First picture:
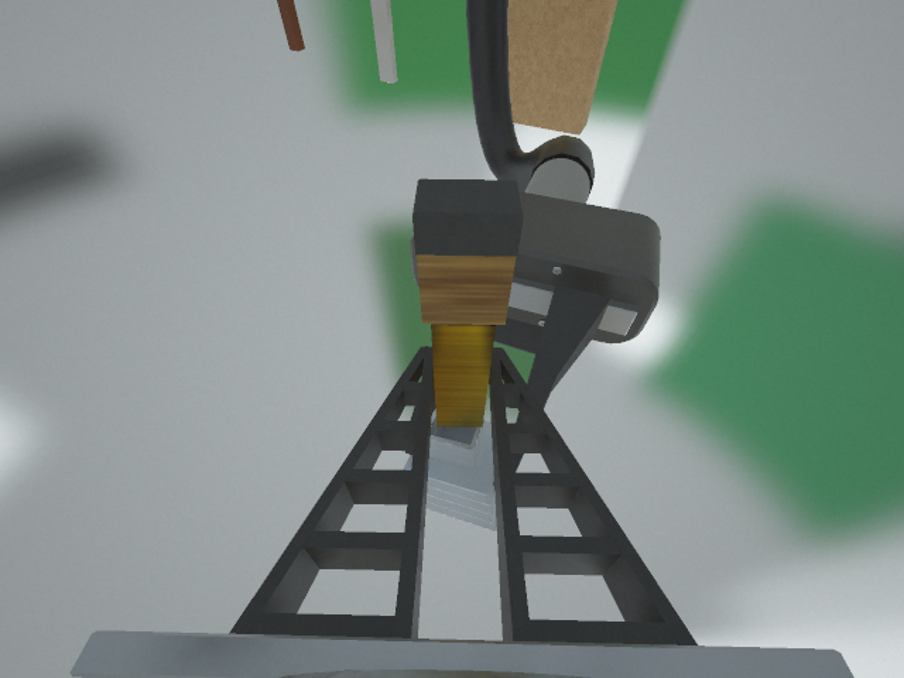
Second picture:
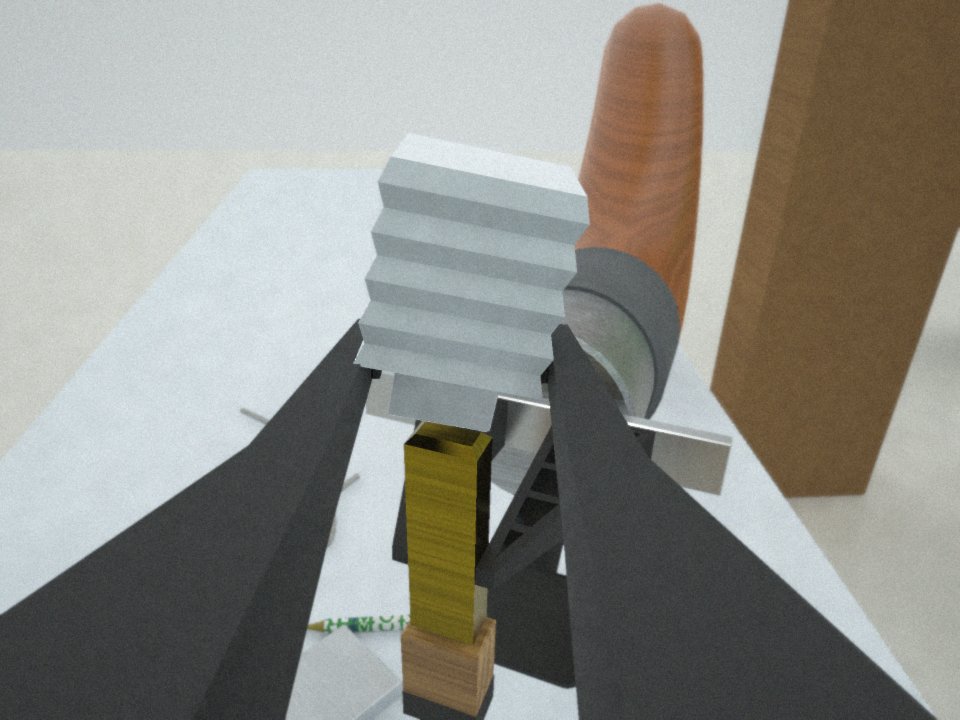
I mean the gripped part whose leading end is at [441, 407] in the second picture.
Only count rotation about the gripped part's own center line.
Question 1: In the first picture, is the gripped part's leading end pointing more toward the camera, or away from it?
toward
